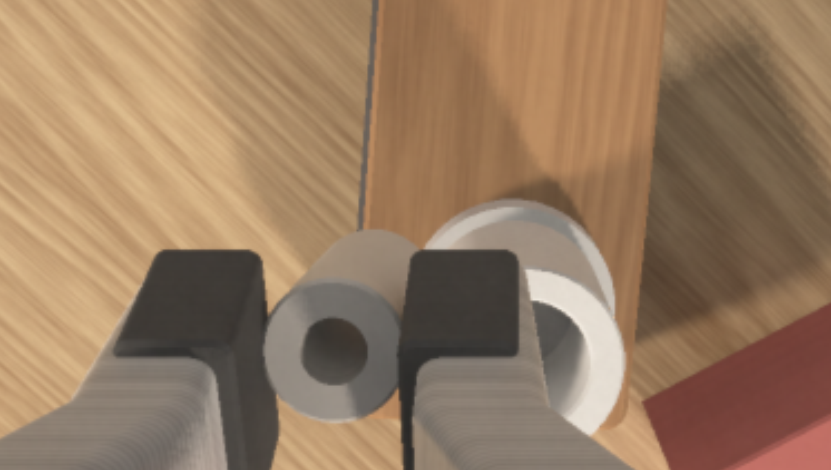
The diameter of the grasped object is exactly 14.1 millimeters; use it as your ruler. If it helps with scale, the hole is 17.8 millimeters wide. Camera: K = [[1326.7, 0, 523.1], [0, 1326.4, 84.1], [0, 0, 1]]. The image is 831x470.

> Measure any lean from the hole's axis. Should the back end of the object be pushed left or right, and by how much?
Right, 6°
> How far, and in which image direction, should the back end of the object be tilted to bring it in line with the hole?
6° to the right
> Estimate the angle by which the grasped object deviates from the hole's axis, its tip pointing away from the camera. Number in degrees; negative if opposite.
4
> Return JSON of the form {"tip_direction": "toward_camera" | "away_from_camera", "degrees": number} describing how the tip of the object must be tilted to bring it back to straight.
{"tip_direction": "toward_camera", "degrees": 4}
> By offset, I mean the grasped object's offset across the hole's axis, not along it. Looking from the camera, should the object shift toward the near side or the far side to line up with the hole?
Far side
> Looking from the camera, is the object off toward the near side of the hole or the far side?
Near side
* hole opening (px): (523, 366)
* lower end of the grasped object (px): (374, 290)
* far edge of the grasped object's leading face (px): (376, 351)
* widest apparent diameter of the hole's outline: 135 px
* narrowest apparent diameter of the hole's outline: 128 px
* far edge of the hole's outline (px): (526, 430)
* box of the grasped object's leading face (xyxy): [312, 229, 435, 351]
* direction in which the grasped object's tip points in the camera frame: [0.04, -0.07, 1.00]
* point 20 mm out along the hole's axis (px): (535, 425)
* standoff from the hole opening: 21.4 mm
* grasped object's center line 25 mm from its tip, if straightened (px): (362, 368)
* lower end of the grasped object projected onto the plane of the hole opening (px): (381, 241)
